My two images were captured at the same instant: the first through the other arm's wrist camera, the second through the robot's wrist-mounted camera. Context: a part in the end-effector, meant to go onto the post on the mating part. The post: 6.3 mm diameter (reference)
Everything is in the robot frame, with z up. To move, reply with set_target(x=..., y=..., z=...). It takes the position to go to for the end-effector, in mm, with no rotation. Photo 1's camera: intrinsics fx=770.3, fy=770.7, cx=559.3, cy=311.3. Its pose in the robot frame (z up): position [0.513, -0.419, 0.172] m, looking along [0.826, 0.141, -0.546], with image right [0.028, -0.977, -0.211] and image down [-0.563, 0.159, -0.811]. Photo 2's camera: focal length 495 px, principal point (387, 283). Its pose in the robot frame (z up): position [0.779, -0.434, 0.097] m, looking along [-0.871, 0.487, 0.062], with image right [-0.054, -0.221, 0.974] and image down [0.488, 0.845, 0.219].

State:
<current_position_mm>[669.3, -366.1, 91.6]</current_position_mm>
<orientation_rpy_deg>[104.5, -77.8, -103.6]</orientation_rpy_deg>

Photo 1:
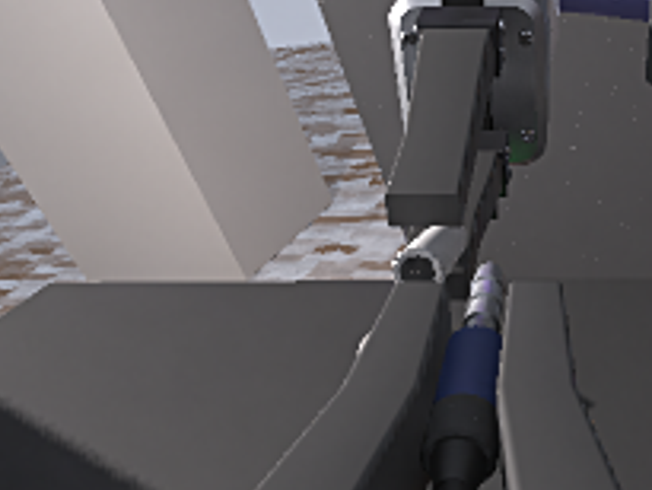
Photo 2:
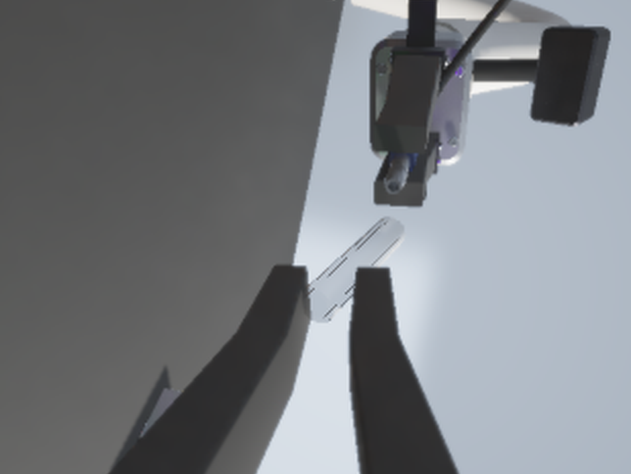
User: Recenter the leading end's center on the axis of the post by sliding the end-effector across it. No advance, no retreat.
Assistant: set_target(x=669.7, y=-379.8, z=89.0)
